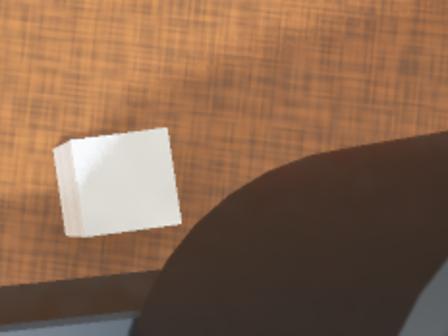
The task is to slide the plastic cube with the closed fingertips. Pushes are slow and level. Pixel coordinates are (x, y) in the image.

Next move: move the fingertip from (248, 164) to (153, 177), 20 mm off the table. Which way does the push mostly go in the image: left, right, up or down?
left

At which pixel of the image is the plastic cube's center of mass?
(113, 184)

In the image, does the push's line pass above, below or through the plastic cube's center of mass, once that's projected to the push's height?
Through it

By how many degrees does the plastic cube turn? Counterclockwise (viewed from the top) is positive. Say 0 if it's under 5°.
0
